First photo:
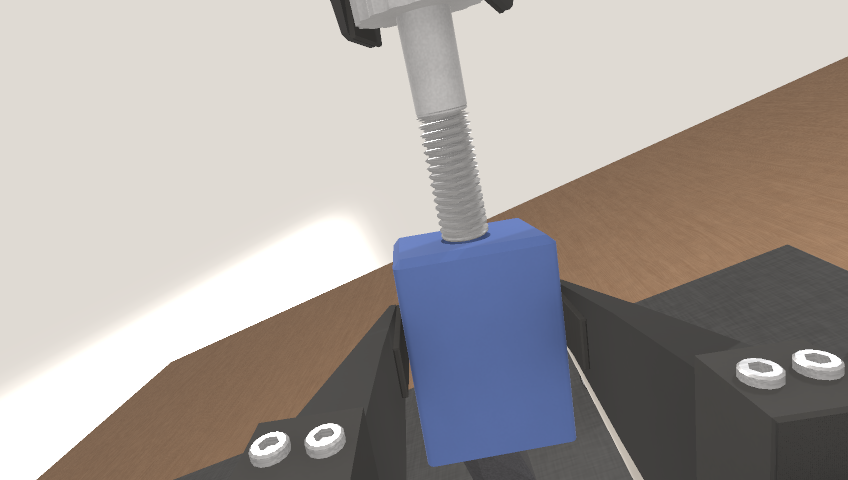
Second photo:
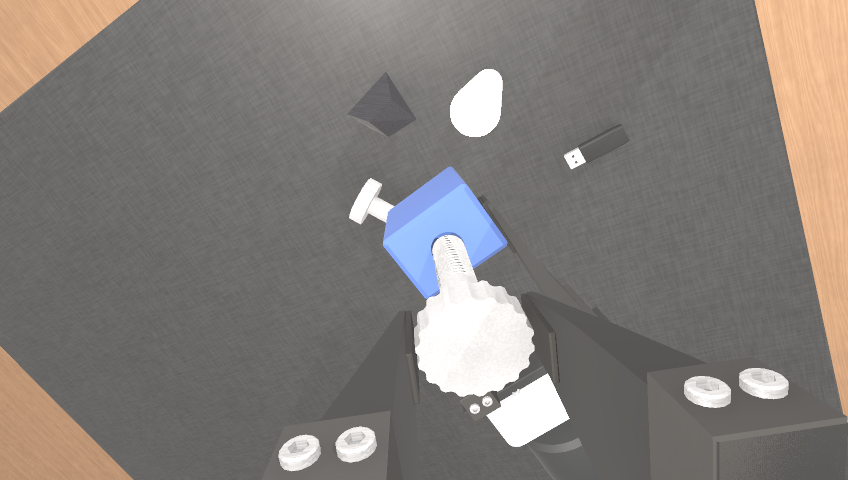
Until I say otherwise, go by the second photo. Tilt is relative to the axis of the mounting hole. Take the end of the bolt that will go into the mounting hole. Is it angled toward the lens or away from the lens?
Toward the lens
